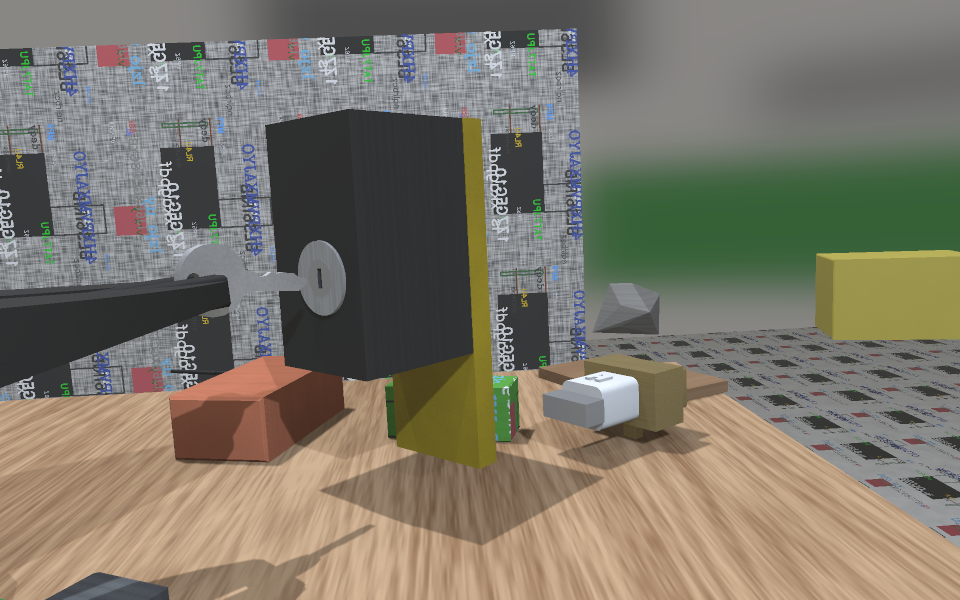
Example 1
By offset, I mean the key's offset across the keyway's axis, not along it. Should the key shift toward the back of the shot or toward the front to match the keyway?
Toward the back

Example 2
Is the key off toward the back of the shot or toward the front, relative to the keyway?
Toward the front

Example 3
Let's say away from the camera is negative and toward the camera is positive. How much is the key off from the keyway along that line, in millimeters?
+1.2 mm

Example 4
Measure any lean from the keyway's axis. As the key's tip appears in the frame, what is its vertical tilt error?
Tip tilted down

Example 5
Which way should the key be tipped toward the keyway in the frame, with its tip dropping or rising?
rising

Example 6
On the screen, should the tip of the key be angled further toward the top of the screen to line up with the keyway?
Yes

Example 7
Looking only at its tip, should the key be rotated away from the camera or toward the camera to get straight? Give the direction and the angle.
Toward the camera, 4°

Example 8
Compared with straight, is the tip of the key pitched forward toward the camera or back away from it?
The tip is pitched back away from the camera.
